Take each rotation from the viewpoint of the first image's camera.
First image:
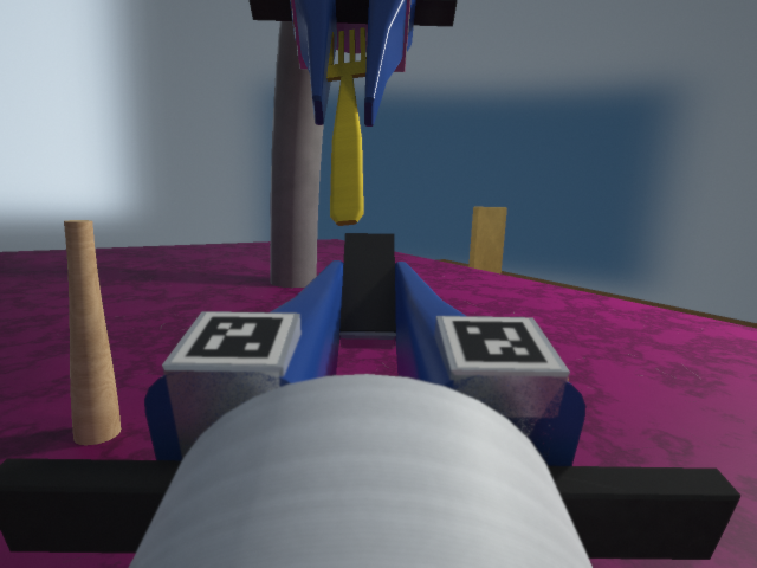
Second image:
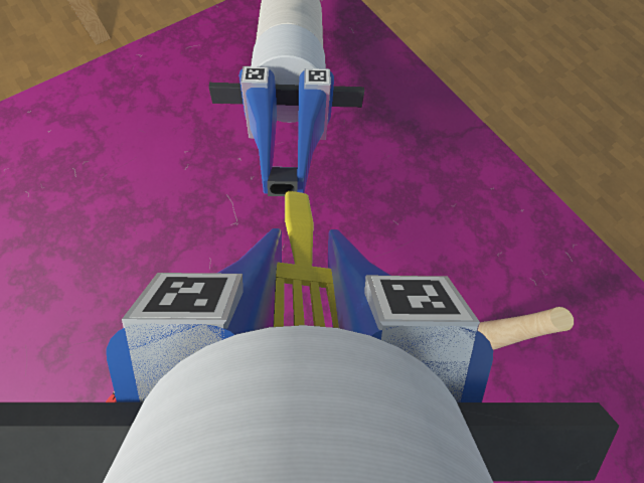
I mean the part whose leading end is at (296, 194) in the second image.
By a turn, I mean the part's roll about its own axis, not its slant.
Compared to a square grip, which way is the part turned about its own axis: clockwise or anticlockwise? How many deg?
anticlockwise, 8.4 degrees
